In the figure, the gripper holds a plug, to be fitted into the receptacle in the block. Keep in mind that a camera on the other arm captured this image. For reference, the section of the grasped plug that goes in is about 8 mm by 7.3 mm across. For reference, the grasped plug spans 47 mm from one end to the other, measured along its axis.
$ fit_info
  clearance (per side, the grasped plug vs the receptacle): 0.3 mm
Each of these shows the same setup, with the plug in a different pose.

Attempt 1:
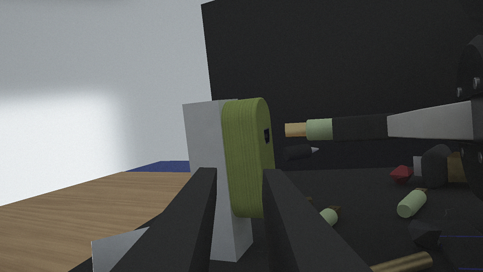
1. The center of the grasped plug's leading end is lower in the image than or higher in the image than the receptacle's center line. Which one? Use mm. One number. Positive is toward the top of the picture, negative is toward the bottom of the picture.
2.1

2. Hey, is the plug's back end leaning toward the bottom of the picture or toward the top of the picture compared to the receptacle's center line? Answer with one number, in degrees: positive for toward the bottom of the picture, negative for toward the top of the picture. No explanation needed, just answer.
2
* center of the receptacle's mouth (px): (267, 136)

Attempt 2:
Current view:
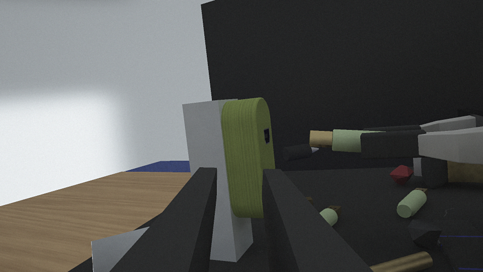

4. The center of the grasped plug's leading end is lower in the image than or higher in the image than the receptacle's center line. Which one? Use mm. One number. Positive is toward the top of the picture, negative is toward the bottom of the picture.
-3.0

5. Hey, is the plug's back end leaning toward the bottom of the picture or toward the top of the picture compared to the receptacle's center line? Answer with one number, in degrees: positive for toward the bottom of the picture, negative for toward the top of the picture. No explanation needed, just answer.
7
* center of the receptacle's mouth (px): (267, 136)

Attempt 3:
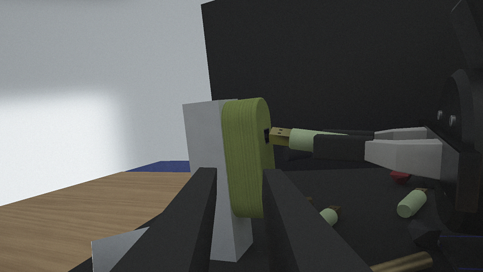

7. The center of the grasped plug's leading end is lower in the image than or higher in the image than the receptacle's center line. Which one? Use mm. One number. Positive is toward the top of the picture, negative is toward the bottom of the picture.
0.0

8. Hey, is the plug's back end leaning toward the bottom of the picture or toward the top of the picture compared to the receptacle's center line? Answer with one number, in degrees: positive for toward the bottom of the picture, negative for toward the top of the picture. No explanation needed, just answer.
11
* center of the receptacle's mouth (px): (267, 136)

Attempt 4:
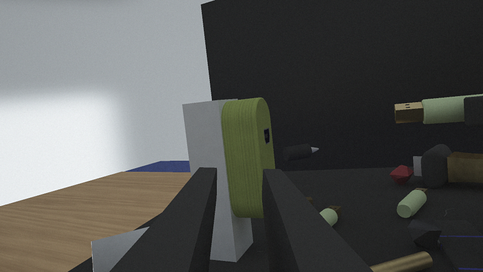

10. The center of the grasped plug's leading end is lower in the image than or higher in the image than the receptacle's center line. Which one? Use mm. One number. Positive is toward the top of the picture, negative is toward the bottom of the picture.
6.7

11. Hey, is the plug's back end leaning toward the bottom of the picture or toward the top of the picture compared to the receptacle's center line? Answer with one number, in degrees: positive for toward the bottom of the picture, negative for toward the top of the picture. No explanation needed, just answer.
0
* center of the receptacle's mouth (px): (267, 136)

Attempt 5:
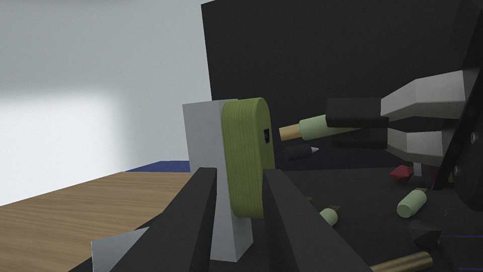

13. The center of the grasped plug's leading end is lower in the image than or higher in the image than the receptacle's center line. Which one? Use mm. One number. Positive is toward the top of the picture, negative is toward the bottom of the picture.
0.0

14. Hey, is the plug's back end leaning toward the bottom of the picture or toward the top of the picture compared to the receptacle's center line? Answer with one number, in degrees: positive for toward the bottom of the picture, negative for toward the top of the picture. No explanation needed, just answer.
-9
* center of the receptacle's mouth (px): (267, 136)

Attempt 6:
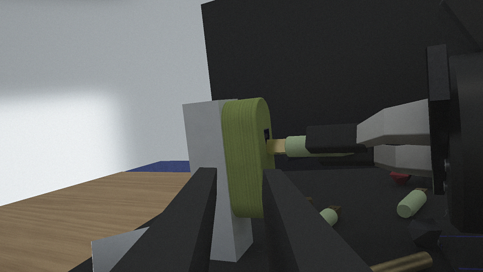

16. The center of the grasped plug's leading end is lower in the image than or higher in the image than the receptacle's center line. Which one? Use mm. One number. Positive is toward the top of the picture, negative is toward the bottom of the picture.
-6.6

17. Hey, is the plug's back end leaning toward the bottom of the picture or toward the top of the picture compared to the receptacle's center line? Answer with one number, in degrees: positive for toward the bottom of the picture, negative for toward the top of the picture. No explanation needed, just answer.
1
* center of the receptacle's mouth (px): (267, 136)

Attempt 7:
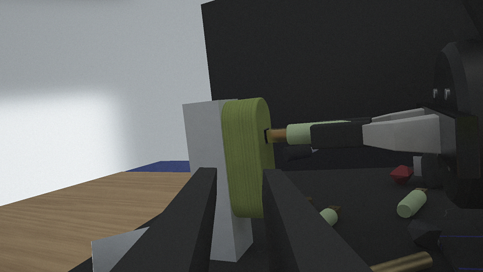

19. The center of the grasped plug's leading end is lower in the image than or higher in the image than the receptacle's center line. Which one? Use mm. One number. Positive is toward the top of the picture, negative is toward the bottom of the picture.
0.0

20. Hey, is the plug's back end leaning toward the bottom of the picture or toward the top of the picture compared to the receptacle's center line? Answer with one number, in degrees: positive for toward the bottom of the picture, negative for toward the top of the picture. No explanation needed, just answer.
0
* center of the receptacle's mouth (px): (267, 136)

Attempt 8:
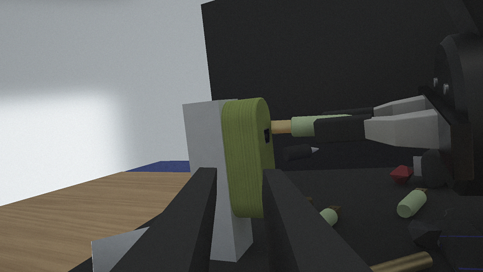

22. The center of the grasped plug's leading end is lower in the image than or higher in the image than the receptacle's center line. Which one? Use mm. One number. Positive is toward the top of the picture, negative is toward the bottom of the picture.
4.7

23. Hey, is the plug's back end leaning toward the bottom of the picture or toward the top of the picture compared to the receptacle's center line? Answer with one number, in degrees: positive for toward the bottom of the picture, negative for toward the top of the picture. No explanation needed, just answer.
2
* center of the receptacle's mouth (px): (267, 136)
